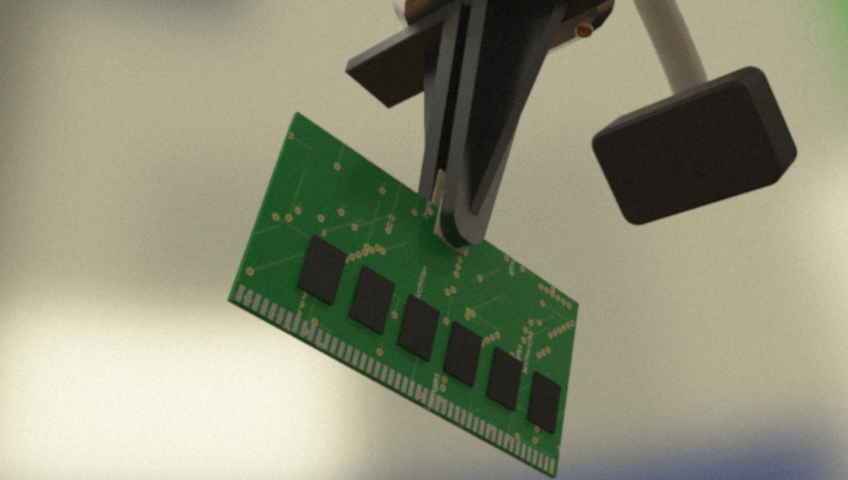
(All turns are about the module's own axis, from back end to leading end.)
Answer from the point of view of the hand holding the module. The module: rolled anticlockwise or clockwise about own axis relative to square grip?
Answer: clockwise

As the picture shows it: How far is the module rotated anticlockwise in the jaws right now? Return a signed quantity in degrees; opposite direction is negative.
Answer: 6

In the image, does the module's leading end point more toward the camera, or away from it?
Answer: toward

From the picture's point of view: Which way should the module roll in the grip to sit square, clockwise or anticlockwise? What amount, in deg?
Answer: clockwise, 6°

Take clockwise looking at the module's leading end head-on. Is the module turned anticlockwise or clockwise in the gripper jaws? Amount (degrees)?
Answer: anticlockwise, 6°
